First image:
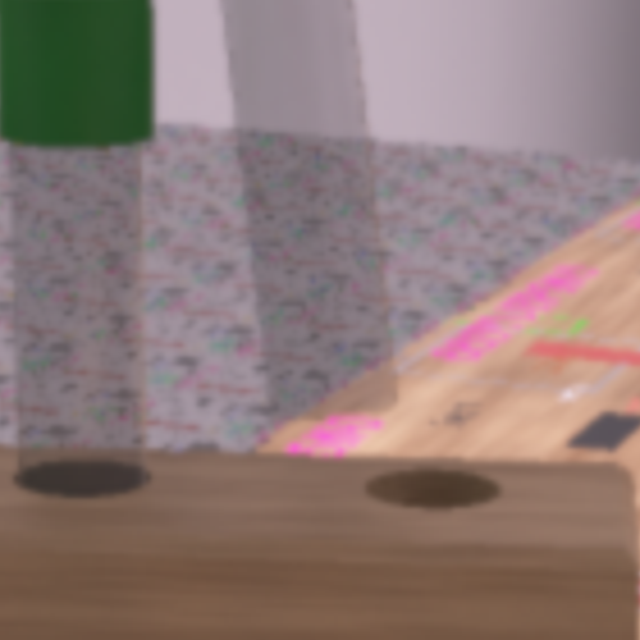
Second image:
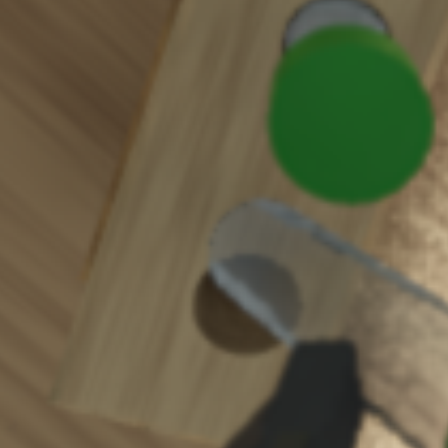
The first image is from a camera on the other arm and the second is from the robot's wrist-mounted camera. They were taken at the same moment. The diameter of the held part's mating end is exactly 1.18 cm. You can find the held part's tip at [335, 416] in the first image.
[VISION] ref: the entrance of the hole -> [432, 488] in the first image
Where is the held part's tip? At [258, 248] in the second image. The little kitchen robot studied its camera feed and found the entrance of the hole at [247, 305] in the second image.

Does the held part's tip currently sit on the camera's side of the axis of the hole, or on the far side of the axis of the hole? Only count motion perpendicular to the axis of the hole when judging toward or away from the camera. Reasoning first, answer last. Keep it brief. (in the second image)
The second image: tip at [258, 248], hole at [247, 305]
The first image: tip at [335, 416], hole at [432, 488]
Let g be the gap along the axis, d the offset away from the second image's camera, and s the offset to the right in the second image
s ≈ 0.6 mm
In the second image it looks -6.4 mm out along the axis: 0.32 g + 0.95 d - 0.01 s = -6.4
In the first image it looks 6.4 mm out along the axis: 0.96 g + 0.06 d + 0.28 s = 6.4
Solving: g = 7.1 mm, d = -9.1 mm
=> Camera's side

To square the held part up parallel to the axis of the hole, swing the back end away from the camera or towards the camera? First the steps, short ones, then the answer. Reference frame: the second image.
Tip at [258, 248]
50 mm back along its center line: [435, 376]
If it were straight, that would be at [242, 423]
The difference has a component of 46.4 px towards the camera
At about 11.49 px/mm, that's 46.4 / 11.49 = 4.0 mm
Its back end leans asin(4.0 / 50) = 5° that way, so its tip points away from the camera
=> Away

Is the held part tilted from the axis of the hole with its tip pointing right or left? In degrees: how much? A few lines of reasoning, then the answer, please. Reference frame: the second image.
Tip at [258, 248]
50 mm back along its center line: [435, 376]
If it were straight, that would be at [242, 423]
The difference has a component of 188.6 px right
At about 12.36 px/mm, that's 188.6 / 12.36 = 15.3 mm
Its back end leans asin(15.3 / 50) = 18° that way, so its tip points left
=> Left, 18°

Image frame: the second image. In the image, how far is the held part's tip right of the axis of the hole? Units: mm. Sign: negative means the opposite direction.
0.6
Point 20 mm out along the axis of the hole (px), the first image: [438, 275]
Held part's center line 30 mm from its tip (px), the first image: [297, 86]
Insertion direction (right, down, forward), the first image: [-0.01, 0.94, 0.34]
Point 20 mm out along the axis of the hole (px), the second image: [241, 365]
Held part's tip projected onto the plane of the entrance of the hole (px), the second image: [260, 232]
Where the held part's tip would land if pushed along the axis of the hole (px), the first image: [334, 490]
